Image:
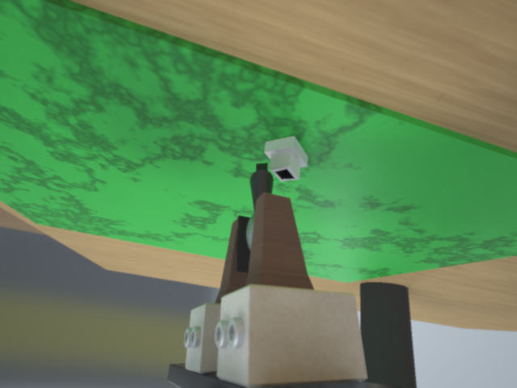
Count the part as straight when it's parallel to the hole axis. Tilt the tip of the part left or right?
Right
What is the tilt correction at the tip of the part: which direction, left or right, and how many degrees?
Right, 7.5°
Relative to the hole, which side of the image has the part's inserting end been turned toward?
Left
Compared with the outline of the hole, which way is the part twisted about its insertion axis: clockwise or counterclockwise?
It's twisted clockwise.
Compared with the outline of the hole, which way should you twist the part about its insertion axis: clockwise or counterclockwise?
Twist it counterclockwise.
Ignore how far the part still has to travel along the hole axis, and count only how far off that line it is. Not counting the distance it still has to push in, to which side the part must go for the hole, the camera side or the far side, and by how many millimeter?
To the far side, 7 mm.
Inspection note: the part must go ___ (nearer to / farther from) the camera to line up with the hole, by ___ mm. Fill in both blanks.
Farther from, 7 mm
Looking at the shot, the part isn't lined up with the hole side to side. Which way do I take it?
Right
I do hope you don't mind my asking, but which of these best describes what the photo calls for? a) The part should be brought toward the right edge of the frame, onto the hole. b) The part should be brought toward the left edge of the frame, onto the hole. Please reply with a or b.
a
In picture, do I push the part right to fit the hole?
Yes
